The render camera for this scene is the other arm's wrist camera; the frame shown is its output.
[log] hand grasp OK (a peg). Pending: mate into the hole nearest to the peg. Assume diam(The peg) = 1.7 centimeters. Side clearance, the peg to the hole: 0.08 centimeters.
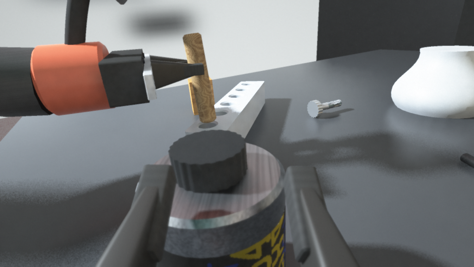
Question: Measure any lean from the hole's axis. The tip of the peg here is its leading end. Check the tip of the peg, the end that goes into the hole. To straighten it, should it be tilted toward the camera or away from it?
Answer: Away from it
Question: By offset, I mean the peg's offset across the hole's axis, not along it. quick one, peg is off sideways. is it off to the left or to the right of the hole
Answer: to the right
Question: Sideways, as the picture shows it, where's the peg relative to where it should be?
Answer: Too far right
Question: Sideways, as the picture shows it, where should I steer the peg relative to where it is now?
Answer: Further left
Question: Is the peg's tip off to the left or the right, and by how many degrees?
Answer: The right, 3°
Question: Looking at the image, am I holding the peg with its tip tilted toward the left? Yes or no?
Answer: No
